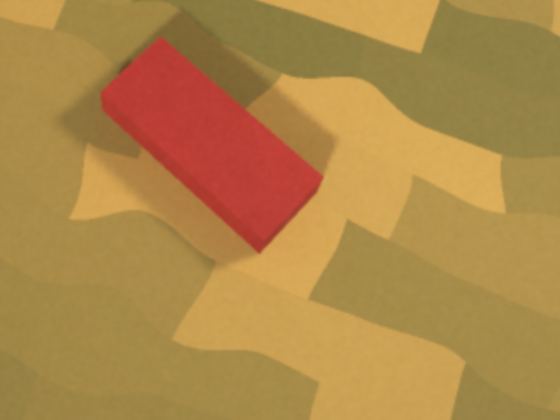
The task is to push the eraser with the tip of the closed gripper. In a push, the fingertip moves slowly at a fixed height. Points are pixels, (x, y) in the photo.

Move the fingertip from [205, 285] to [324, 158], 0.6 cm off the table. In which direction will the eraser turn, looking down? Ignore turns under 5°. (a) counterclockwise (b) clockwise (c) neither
a
